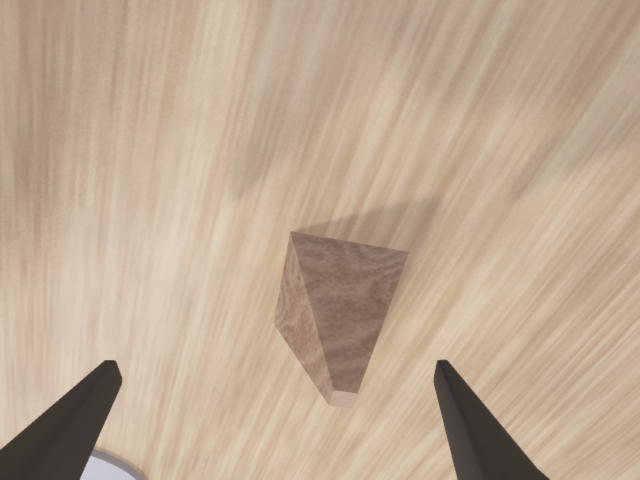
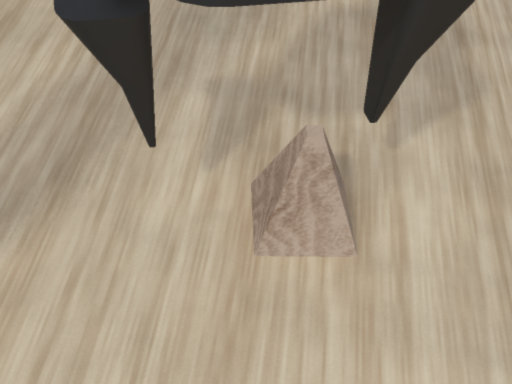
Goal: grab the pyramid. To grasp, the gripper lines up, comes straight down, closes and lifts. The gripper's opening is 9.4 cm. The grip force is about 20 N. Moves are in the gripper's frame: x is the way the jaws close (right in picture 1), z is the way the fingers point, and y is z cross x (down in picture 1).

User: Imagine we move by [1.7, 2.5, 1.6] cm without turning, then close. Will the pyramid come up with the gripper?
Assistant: No

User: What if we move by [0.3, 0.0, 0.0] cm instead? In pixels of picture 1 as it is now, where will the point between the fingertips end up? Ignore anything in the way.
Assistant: [288, 370]

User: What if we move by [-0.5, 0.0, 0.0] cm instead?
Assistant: [260, 370]

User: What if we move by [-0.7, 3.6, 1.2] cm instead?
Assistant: [266, 413]
